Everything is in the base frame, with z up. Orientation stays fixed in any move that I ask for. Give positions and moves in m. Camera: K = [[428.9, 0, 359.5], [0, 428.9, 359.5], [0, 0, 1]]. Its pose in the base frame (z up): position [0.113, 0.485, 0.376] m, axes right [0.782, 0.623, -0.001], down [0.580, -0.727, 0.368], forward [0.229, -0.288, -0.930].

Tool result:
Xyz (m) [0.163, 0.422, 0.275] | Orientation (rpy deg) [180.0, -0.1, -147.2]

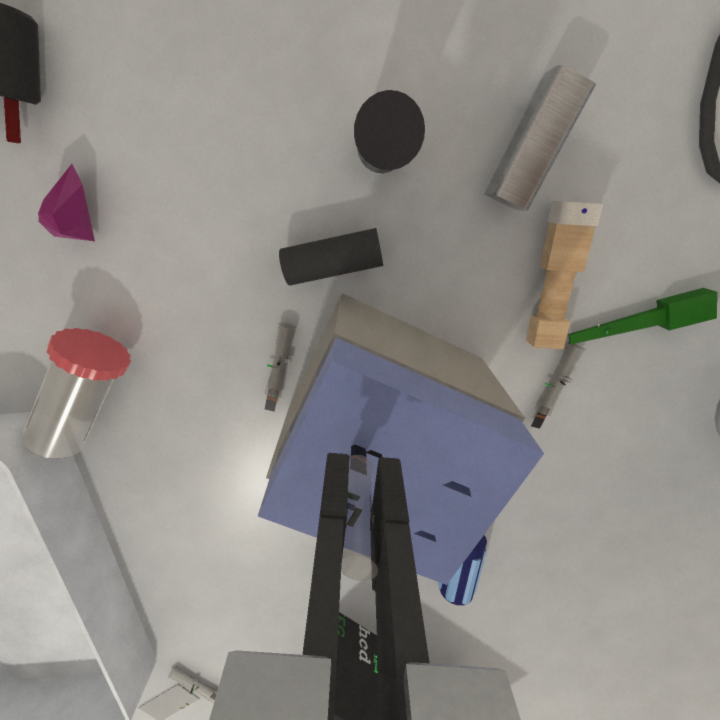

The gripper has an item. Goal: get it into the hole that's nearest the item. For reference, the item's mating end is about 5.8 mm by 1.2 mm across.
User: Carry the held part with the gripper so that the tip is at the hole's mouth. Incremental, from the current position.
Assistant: [0.006, 0.001, 0.000]
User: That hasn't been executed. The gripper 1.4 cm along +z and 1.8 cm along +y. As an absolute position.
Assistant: [0.163, 0.440, 0.289]
